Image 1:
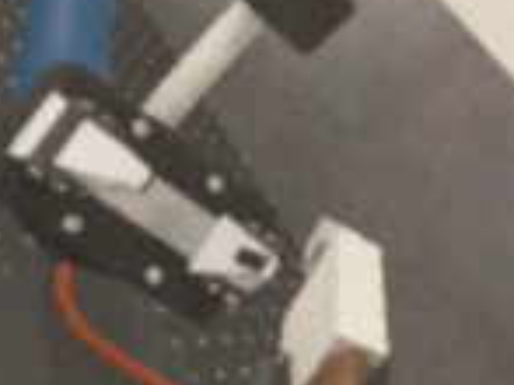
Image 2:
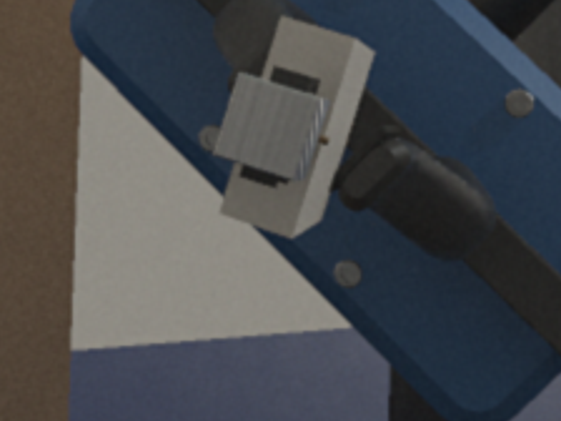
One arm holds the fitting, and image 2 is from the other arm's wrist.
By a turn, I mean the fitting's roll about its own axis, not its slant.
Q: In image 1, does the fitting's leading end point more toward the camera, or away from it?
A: Away
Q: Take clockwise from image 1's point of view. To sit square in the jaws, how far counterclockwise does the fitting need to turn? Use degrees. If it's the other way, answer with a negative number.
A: 27
